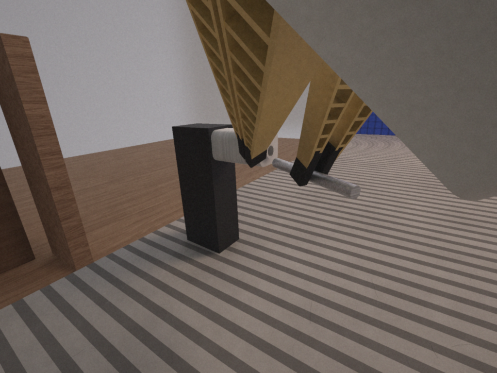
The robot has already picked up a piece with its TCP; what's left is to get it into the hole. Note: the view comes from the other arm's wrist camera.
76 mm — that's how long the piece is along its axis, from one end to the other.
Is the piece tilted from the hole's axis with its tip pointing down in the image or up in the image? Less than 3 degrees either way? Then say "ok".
Up

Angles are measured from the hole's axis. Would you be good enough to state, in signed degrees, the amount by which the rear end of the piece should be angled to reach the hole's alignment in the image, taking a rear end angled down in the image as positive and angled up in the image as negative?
-7°

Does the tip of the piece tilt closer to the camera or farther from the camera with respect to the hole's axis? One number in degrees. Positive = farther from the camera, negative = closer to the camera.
26

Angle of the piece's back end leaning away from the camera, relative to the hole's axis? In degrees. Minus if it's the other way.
-26

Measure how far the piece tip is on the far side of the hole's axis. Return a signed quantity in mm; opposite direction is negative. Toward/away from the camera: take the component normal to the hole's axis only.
2.5

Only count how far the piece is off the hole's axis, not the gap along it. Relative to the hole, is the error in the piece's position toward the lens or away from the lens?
Away from the lens

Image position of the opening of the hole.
(270, 151)

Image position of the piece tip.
(276, 162)

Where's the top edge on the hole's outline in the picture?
(271, 145)

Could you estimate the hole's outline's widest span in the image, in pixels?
11

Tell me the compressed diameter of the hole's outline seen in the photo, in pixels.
6

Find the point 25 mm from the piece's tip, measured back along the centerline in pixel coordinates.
(296, 170)

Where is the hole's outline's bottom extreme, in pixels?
(270, 156)

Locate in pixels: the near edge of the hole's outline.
(267, 150)

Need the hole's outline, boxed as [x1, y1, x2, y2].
[267, 145, 273, 156]

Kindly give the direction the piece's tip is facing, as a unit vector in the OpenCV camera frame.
[-0.47, -0.29, 0.83]

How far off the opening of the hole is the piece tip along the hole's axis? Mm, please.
5.0 mm

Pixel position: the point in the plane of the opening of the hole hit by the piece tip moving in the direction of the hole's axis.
(270, 162)

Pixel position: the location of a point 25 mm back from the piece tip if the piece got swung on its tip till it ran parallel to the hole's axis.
(305, 166)

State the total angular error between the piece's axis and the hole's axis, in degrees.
26
